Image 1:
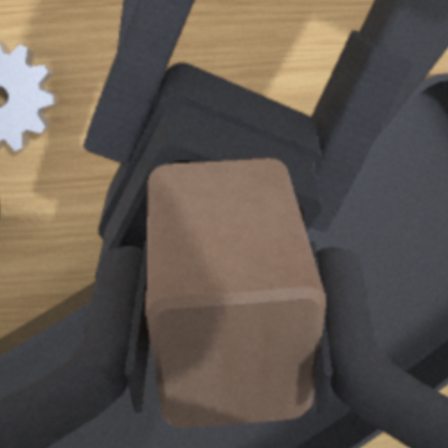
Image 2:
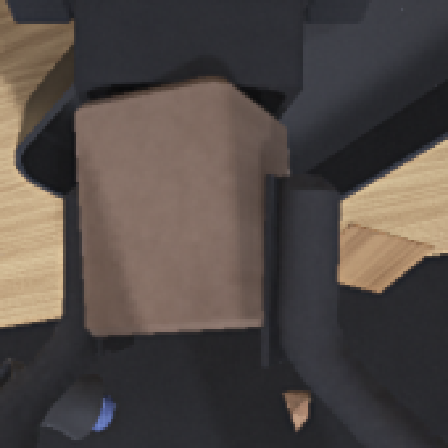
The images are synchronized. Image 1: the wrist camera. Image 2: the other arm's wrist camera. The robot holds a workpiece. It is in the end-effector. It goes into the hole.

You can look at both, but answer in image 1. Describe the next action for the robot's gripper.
Swing the workpiece's rear end 6 degrees to the left and 2 degrees away from the viewer, pivoting on its leading end. Twist it 26 degrees clockwise, as seen from its rear end. Move the workpiece 2.7 mm to the left and 5.6 mm away from the viewer. Then slide it straight in.
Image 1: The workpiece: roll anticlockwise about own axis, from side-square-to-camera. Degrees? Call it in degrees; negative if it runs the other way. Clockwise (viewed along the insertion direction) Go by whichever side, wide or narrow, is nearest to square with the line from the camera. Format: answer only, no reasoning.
-5
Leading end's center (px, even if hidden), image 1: (219, 228)
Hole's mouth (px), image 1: (202, 247)
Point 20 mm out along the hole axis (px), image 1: (197, 340)
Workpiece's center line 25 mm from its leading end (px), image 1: (235, 348)
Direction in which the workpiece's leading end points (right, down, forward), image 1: [-0.10, -0.44, 0.89]
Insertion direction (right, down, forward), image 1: [-0.01, -0.47, 0.88]
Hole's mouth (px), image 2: (183, 114)
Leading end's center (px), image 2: (187, 115)
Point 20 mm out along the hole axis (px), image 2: (181, 254)
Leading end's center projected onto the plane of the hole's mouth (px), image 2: (187, 104)
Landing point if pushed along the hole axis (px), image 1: (219, 222)
